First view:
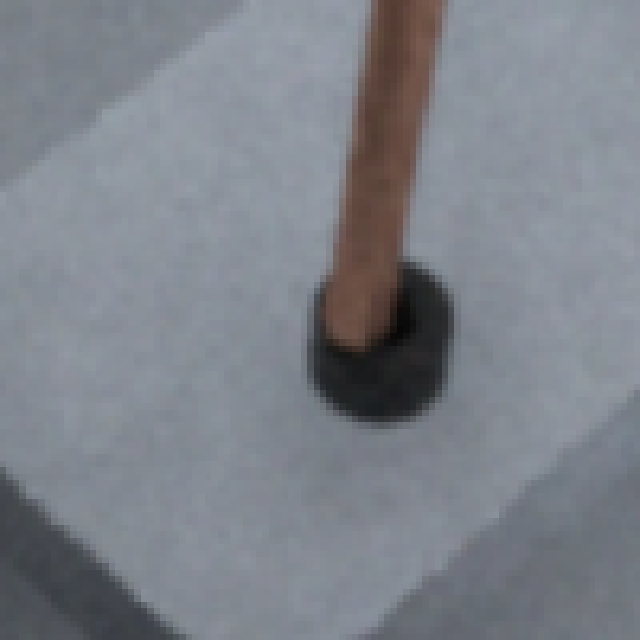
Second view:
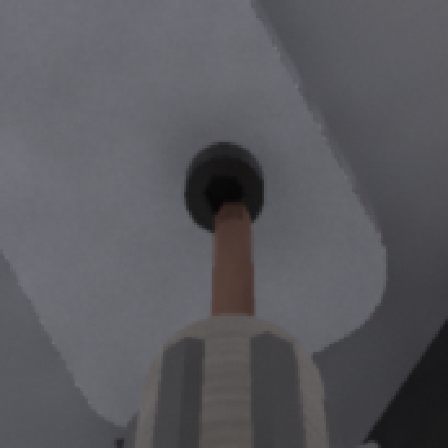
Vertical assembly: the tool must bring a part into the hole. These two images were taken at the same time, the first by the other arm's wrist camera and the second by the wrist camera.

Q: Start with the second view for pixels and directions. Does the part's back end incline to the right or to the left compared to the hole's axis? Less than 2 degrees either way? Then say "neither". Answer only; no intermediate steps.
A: neither
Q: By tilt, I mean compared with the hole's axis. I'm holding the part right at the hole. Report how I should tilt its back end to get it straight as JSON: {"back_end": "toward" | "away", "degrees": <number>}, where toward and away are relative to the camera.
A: {"back_end": "away", "degrees": 2}
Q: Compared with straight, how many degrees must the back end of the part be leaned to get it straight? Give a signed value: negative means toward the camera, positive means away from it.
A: +2°
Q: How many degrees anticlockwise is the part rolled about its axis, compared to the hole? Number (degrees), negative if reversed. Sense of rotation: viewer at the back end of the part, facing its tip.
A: -3
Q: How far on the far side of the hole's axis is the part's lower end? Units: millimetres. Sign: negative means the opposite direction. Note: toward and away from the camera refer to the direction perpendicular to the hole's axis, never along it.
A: 3
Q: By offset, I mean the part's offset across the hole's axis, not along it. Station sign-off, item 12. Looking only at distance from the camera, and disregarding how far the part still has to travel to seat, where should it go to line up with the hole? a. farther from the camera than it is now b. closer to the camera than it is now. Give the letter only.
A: b
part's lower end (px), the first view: [355, 324]
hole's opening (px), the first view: [383, 314]
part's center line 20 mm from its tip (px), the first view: [378, 181]
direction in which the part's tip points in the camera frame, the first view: [-0.02, 0.68, 0.73]
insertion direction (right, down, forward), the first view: [0.01, 0.68, 0.74]
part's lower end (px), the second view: [233, 218]
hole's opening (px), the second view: [224, 195]
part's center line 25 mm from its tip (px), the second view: [233, 269]
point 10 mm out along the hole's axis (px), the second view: [223, 216]
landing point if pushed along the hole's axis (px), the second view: [233, 215]
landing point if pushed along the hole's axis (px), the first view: [354, 335]
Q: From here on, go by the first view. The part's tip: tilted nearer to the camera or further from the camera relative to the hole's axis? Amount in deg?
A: 1 degree nearer
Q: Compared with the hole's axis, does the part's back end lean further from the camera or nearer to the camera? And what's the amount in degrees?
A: 1 degree further
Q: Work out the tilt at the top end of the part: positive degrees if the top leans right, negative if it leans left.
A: +2°
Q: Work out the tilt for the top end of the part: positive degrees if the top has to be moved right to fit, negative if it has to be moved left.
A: -2°
